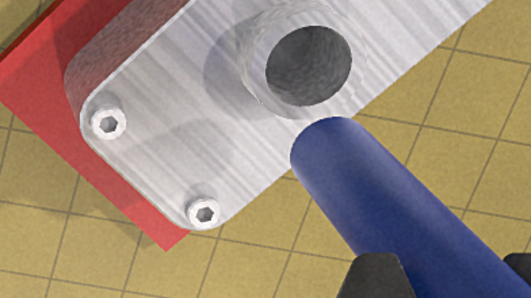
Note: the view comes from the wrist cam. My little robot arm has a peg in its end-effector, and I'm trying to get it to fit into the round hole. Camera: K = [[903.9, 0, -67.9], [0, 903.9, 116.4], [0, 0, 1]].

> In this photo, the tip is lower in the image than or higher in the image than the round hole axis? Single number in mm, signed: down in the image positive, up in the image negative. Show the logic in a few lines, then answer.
Tip at (330, 153), round hole at (308, 66)
Gap along the axis ≈ 11.3 mm
Pushed straight in, it lands at (302, 126)
Its miss has a component of 60.0 px down in the image
Scale that way ≈ 5.82 px/mm
Offset = 60.0 / 5.82 = 10.3 mm
Answer: 10.3

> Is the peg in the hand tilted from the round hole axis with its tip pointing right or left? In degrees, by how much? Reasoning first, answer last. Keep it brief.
Tip at (330, 153)
30 mm back along its center line: (418, 252)
If it were straight, that would be at (430, 252)
The difference has a component of 11.7 px left
At about 8.13 px/mm, that's 11.7 / 8.13 = 1.4 mm
Its tail end leans asin(1.4 / 30) = 3° that way, so its tip points right
Answer: right, 3°
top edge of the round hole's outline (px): (315, 25)
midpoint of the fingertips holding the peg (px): (440, 272)
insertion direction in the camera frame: [0.00, -0.37, 0.93]
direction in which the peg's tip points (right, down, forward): [0.05, -0.37, 0.93]
